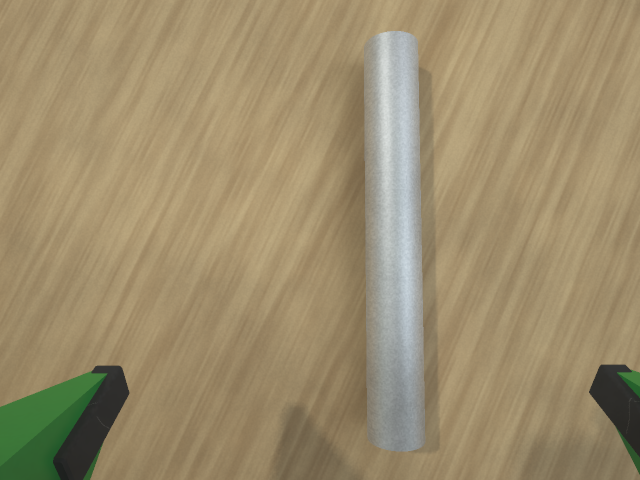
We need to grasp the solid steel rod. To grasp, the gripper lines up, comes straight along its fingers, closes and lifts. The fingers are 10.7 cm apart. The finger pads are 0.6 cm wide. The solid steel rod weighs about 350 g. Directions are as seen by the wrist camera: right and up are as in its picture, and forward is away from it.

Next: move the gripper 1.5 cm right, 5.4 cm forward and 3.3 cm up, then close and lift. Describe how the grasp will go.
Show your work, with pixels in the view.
Open fingertips: [240, 235] and [531, 235]
Their height above the table: 0.8 cm
Way in: clear.
The fingers overlap it by 1.5 cm from their tips.
Width at the pads: 1.9 cm
Once gripped, the pads press on it head-on.
Weight: about 350 g
Center of mass: [393, 236]
The pads can hold that.
Answer: It's held firmly, and lifts cleanly.

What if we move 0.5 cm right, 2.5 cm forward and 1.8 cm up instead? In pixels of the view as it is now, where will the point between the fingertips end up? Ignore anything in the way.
[367, 287]

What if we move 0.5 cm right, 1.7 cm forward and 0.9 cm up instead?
[371, 322]
